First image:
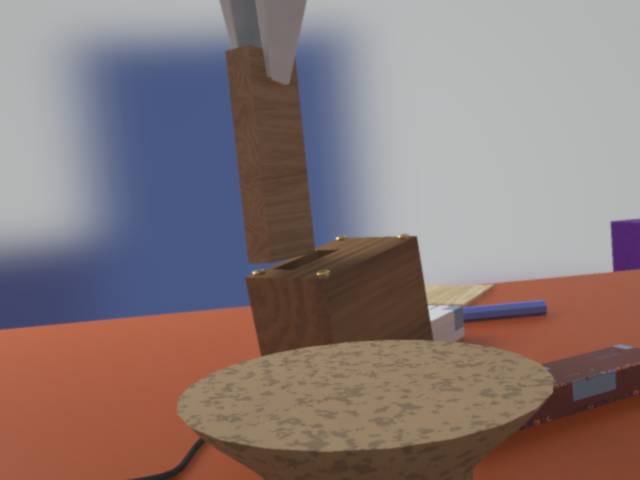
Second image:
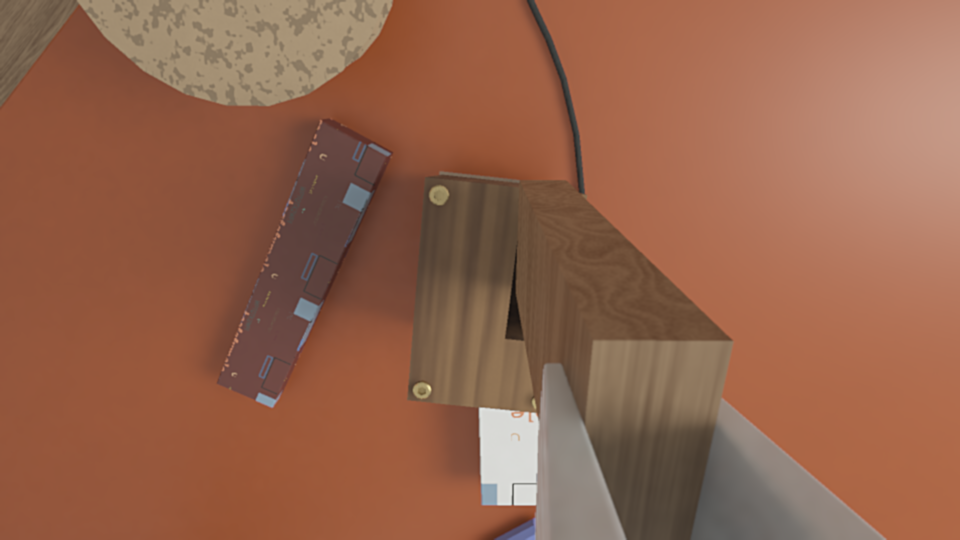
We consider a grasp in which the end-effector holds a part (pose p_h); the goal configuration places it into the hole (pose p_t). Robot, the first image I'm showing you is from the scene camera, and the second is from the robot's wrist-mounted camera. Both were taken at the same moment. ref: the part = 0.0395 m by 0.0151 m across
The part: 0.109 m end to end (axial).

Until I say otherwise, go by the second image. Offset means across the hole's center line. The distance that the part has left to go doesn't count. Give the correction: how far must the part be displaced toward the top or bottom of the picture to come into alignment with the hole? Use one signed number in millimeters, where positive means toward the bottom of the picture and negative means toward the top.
+19.2 mm

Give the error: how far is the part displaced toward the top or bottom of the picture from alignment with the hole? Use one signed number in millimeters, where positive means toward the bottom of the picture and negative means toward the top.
-19.2 mm

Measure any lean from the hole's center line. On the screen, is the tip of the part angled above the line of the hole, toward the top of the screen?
Yes

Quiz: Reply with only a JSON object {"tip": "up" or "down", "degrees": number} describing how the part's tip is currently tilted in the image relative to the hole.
{"tip": "up", "degrees": 8}

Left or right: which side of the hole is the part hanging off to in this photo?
right

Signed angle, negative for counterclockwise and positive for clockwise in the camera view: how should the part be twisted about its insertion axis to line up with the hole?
6°

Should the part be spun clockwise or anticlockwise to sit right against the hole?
clockwise
